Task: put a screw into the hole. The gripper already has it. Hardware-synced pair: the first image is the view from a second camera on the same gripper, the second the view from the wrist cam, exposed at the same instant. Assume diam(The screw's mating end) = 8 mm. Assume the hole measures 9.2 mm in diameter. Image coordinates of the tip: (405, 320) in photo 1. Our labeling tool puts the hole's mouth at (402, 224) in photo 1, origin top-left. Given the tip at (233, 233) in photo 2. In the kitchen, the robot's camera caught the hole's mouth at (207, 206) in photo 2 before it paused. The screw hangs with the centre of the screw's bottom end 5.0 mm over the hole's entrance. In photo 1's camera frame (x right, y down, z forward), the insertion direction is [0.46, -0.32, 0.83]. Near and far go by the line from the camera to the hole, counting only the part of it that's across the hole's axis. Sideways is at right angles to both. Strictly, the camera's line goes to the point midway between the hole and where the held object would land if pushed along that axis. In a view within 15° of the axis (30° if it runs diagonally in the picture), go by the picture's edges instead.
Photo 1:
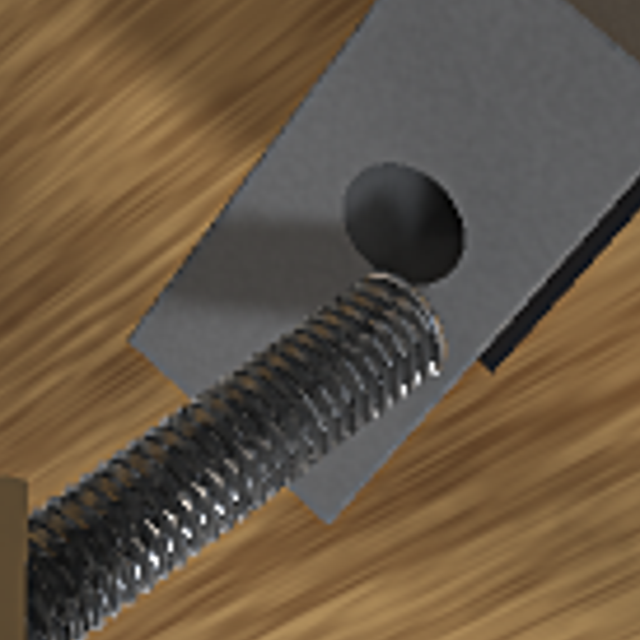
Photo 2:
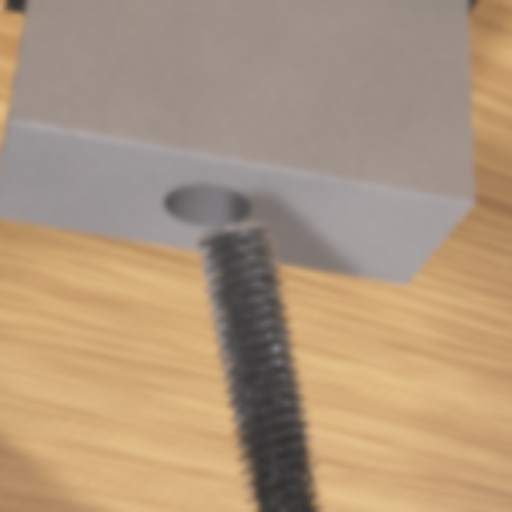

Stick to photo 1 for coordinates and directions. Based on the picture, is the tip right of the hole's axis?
Yes
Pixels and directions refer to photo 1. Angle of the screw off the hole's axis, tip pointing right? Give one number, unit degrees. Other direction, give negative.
9
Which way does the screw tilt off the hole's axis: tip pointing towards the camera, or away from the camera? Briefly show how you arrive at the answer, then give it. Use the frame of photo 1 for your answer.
If it were straight, the screw would be seen about 40° from end-on
It's seen about 58° from end-on
Its back end leans 58 - 40 = 18° away from the camera, so its tip points towards the camera
Answer: Towards
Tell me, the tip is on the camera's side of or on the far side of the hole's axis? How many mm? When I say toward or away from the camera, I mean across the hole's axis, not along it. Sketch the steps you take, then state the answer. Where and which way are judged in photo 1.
Photo 1: tip at (405, 320), hole at (402, 224)
Photo 2: tip at (233, 233), hole at (207, 206)
Let g be the gap along the axis, d the offset away from photo 1's camera, and s the offset to the right in photo 1
s ≈ 4.5 mm
In photo 1 it looks 4.4 mm out along the axis: 0.62 g + 0.78 d - 0.02 s = 4.4
In photo 2 it looks 2.5 mm out along the axis: 0.88 g + 0.11 d - 0.47 s = 2.5
Solving: g = 5.0 mm, d = 1.8 mm
Answer: Far side, 1.8 mm
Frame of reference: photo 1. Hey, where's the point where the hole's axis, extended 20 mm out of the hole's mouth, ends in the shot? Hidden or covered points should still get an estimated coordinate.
(258, 371)
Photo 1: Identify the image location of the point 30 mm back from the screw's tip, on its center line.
(50, 580)
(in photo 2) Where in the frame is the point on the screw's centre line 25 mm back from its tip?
(282, 485)
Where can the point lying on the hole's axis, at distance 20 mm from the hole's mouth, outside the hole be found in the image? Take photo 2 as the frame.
(193, 387)
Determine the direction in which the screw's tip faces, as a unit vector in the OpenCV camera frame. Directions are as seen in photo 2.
[-0.20, -0.94, 0.29]
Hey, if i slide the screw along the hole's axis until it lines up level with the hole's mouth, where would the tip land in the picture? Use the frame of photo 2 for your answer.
(236, 189)
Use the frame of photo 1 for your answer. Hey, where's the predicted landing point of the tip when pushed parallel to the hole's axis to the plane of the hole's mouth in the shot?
(437, 285)
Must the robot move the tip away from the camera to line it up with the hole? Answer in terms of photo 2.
Yes
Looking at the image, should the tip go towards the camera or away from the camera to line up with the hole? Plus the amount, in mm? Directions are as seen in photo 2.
Away, 4.0 mm
